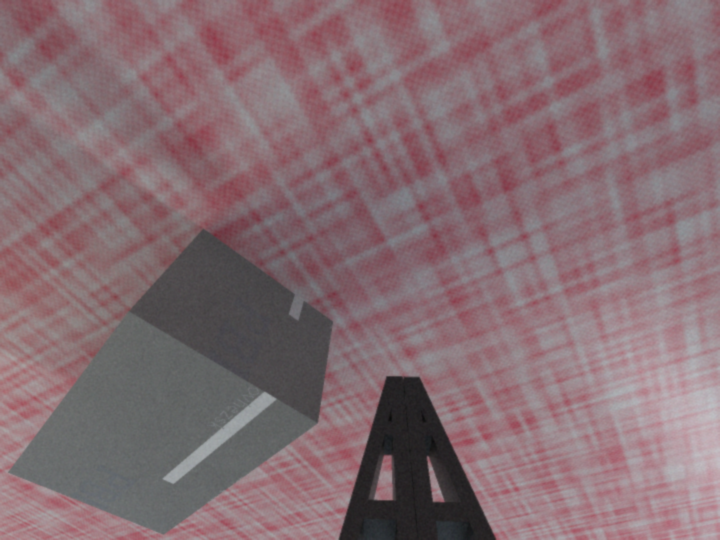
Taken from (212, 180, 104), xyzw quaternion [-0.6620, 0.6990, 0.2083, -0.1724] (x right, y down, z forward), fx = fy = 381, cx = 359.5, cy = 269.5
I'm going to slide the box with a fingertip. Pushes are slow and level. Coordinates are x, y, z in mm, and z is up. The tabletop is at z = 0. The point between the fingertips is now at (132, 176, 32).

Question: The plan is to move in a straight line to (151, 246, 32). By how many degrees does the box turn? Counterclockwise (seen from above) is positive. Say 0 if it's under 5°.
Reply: 24
